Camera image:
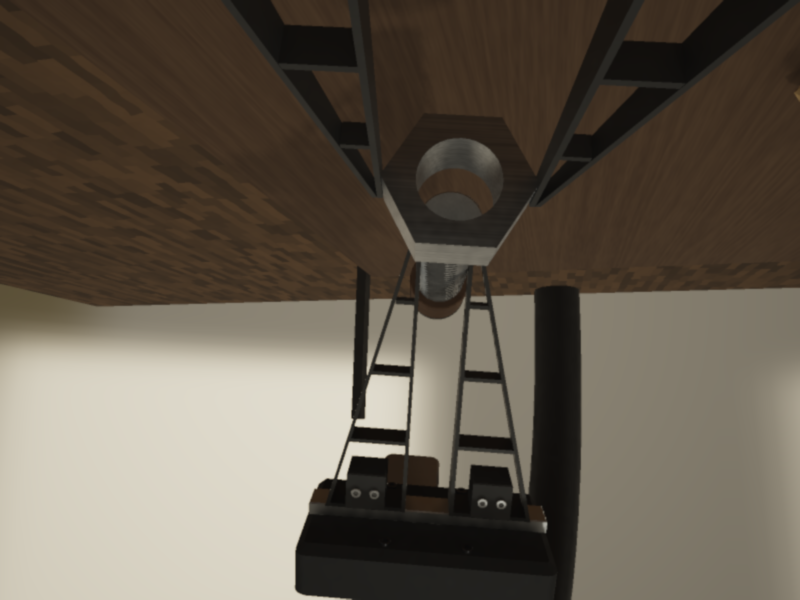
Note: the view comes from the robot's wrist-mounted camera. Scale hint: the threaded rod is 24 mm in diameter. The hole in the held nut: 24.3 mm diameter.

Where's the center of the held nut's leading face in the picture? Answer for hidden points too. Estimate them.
(454,204)
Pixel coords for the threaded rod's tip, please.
(450,222)
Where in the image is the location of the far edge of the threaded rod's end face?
(456,193)
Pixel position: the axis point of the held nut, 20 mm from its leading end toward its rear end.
(459,179)
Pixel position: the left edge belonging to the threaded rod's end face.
(420,216)
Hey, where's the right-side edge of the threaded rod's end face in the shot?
(482,228)
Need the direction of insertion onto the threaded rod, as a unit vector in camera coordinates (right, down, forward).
[0.03, 0.18, 0.98]
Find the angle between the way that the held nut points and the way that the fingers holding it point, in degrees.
5.7°
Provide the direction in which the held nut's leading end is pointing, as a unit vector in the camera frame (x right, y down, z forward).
[0.03, 0.18, 0.98]
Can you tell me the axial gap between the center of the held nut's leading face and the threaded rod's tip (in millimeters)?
17.4 mm
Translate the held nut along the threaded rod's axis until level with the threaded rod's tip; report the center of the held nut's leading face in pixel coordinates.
(450,222)
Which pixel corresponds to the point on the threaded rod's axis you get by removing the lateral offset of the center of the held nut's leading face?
(454,204)
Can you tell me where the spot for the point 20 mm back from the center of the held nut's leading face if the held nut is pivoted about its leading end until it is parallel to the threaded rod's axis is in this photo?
(459,179)
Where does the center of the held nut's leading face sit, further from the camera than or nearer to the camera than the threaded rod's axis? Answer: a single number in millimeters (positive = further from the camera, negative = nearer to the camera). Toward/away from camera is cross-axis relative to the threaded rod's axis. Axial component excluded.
0.0
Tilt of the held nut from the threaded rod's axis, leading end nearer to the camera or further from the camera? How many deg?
0.0°
